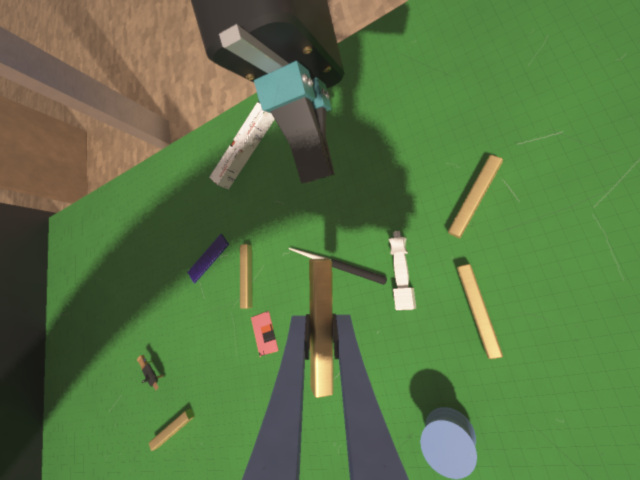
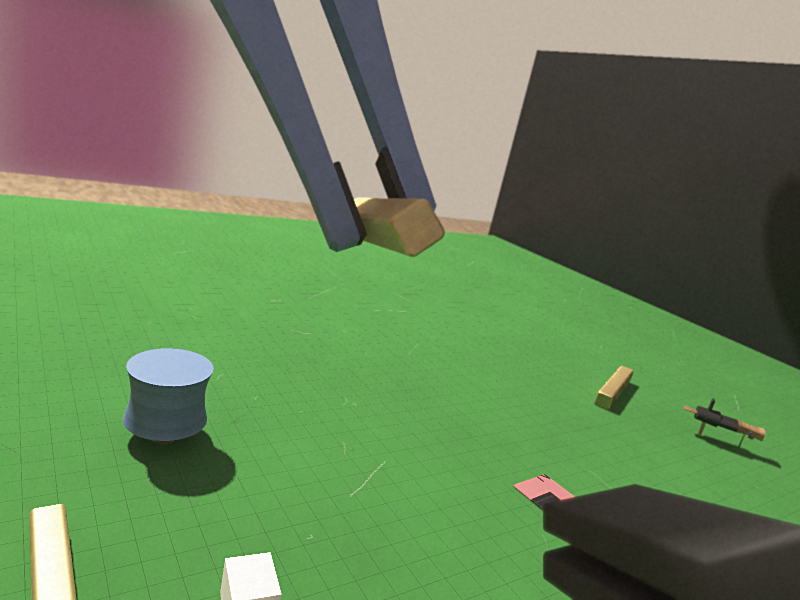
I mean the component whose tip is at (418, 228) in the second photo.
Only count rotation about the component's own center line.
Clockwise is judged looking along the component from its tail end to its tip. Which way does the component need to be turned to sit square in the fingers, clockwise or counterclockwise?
Counterclockwise

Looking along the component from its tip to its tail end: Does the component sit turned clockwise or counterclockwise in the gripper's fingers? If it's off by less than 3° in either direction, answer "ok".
Counterclockwise

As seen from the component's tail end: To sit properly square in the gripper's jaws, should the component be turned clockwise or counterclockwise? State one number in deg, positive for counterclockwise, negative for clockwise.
15
